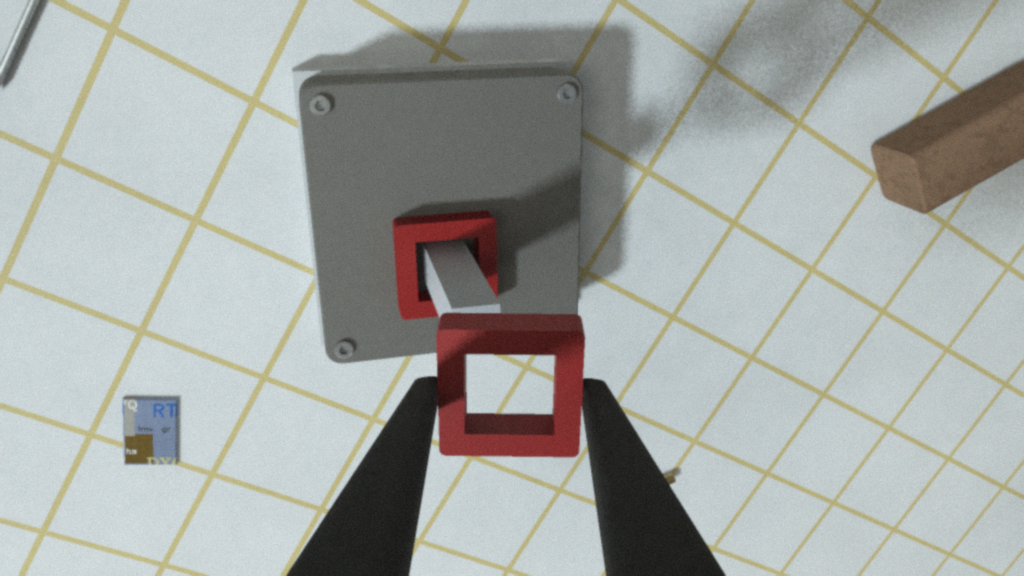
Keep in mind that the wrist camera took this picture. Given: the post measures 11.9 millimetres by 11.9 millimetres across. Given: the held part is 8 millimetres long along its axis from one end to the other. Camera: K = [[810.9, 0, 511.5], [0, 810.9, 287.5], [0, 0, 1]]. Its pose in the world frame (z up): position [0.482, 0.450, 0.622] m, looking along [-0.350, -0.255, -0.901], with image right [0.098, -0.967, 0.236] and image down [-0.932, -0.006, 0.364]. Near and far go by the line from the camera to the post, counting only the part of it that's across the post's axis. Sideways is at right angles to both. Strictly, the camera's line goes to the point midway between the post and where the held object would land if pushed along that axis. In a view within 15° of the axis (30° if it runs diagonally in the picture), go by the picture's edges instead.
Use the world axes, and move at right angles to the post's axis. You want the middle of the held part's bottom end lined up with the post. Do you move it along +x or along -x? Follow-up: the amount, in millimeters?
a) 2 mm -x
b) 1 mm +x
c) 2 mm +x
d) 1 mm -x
a
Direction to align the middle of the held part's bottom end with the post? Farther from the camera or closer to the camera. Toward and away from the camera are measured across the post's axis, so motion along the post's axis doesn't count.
farther
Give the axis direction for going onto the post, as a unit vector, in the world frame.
[0.00, 0.00, -1.00]
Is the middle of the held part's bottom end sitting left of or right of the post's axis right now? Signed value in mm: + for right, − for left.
2
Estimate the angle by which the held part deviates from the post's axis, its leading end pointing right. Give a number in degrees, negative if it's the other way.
13
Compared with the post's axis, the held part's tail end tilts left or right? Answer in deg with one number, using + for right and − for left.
-13
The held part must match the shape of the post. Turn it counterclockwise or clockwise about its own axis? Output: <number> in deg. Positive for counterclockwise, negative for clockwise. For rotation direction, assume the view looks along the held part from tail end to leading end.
1
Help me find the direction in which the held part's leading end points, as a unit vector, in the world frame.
[0.03, -0.24, -0.97]
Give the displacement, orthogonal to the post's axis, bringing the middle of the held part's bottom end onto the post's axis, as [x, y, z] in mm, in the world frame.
[-2.3, 1.1, 0.0]
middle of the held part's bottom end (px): (510, 375)
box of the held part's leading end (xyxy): [439, 311, 582, 435]
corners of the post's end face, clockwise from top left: (451, 308), (500, 303), (500, 347), (453, 353)
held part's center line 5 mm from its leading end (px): (510, 387)
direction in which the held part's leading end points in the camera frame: [0.00, -0.38, 0.92]
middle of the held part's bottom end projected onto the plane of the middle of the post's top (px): (481, 320)
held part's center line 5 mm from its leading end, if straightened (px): (515, 386)
